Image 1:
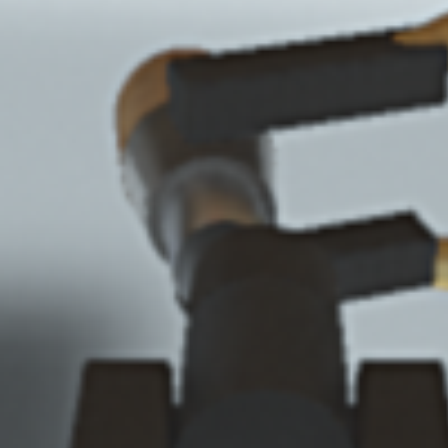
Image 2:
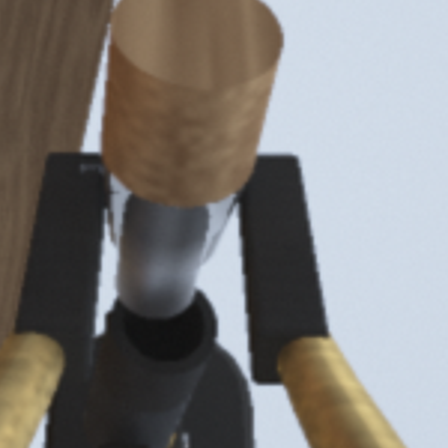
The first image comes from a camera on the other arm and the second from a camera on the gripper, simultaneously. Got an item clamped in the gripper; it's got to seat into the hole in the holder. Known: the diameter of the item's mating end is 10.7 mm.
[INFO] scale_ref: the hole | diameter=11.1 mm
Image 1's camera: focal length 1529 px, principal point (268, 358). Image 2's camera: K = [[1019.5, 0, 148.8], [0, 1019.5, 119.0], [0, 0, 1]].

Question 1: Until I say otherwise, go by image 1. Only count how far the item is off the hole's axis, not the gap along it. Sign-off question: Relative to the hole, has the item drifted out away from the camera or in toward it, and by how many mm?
In toward the camera, 2 mm
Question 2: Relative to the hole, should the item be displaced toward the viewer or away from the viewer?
Away from the viewer
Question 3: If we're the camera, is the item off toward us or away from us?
toward us
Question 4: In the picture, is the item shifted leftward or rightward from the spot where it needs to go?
It's shifted leftward.
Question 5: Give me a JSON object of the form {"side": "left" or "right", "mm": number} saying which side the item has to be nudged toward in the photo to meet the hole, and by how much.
{"side": "right", "mm": 4}
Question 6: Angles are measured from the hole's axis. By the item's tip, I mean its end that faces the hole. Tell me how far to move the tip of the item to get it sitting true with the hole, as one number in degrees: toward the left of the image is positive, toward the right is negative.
8°
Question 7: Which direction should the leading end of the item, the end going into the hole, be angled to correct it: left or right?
left
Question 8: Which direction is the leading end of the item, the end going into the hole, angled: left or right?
right
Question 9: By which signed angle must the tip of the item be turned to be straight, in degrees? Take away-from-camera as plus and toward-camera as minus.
-3°
